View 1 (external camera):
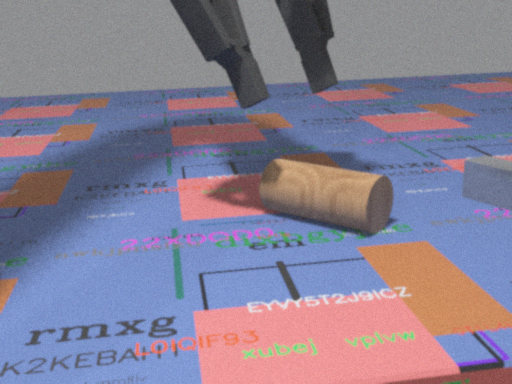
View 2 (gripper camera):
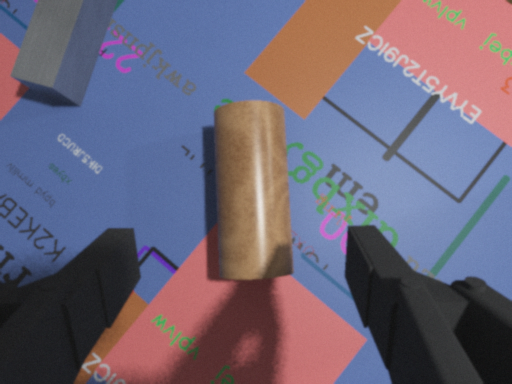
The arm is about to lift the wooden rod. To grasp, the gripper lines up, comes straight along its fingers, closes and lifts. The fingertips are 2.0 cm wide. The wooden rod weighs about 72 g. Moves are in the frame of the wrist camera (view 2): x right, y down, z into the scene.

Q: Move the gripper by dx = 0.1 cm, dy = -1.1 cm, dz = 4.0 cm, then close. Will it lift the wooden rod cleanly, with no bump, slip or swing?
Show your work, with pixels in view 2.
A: Open fingertips: (167, 215) and (326, 213)
Their height above the table: 5.2 cm
Way in: clear.
Between the pads: nothing. They close 0.8 cm short of it.
Answer: No.

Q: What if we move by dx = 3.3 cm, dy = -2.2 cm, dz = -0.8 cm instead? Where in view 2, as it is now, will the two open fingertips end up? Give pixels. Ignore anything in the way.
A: (227, 193) and (451, 190)

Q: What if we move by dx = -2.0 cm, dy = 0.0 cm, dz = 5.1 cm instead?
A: (132, 236) and (281, 234)
